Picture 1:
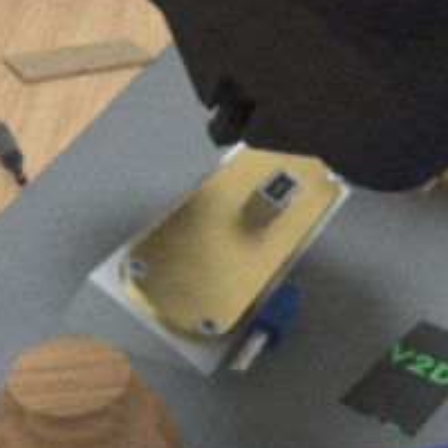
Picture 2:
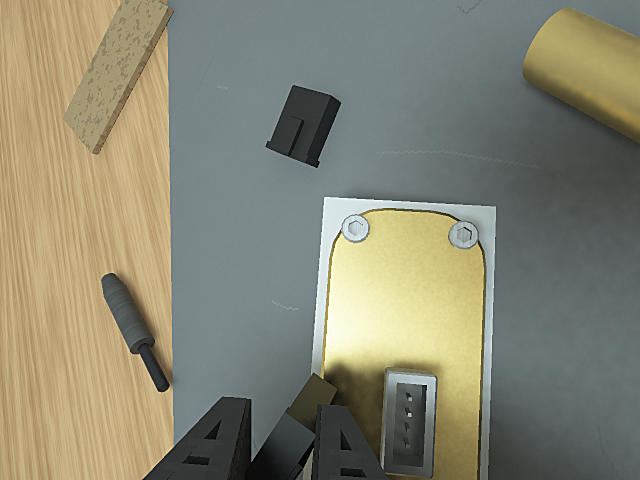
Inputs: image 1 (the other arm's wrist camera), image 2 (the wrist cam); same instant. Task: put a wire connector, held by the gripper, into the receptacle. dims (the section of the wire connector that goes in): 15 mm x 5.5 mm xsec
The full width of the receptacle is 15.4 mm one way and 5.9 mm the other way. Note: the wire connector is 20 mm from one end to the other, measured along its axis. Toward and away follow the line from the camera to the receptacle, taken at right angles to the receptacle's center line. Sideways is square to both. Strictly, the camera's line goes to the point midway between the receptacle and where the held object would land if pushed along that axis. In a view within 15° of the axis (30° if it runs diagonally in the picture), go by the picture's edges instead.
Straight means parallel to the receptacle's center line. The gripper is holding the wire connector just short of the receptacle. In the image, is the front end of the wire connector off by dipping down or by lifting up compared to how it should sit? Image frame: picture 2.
up
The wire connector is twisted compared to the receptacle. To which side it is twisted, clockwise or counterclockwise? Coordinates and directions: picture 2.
Clockwise
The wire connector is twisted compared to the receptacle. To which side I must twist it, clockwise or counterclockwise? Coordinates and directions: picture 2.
Counterclockwise
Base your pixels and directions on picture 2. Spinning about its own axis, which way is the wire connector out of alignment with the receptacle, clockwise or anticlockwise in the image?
It's out clockwise.
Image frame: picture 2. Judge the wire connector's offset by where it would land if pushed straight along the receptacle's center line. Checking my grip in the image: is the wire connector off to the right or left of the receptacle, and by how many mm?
Left, 20 mm
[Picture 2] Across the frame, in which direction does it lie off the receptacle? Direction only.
left
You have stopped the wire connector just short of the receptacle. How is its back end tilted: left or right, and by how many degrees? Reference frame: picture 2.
Left, 8°
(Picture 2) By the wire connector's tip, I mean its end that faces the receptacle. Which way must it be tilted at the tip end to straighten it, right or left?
left
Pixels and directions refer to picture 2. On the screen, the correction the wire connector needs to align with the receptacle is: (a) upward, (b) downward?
(b) downward
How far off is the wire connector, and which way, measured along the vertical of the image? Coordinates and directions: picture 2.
3 mm toward the top
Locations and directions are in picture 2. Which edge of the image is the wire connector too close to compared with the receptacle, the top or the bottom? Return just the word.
top
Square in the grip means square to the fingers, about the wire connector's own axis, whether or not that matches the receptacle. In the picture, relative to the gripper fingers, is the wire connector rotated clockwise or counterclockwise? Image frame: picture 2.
It's rotated clockwise.
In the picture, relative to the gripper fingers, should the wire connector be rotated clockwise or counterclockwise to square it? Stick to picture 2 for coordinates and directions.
It should be rotated counterclockwise.
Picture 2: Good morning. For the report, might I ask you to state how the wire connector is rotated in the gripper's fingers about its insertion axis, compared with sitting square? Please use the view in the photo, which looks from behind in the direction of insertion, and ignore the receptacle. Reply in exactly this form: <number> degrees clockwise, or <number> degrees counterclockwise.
28 degrees clockwise
